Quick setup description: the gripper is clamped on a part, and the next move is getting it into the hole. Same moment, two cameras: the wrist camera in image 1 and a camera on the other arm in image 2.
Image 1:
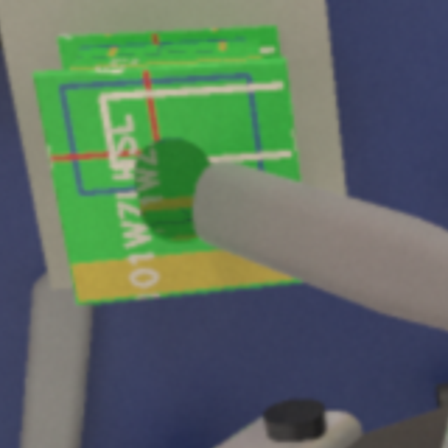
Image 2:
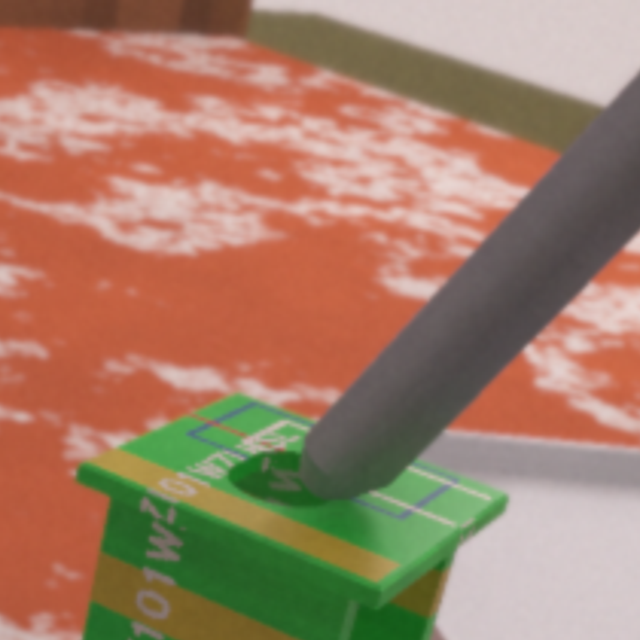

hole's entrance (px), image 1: [176, 191]
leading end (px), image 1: [209, 199]
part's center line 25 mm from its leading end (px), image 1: [291, 227]
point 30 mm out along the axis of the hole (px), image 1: [171, 247]
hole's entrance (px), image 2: [290, 477]
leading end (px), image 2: [325, 483]
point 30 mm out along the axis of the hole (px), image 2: [355, 212]
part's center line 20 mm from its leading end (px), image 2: [449, 353]
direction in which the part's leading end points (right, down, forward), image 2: [-0.51, 0.64, 0.57]
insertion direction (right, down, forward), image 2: [-0.15, 0.89, 0.42]
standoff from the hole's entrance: 1.5 mm
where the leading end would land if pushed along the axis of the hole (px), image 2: [322, 495]
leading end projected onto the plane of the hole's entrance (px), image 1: [209, 196]
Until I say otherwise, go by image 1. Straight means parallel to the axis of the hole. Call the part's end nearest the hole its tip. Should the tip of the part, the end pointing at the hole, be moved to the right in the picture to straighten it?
Yes
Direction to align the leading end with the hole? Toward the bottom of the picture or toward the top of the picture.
up
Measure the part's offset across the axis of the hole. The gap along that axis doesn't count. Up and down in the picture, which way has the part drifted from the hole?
Down
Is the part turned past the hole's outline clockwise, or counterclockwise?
clockwise
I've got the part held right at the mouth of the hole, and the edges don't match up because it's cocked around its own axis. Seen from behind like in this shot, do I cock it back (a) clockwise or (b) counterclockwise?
b
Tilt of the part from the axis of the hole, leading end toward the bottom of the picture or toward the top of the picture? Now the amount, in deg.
2° down
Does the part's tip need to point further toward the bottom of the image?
No
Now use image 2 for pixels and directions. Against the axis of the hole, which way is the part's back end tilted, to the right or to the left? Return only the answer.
right
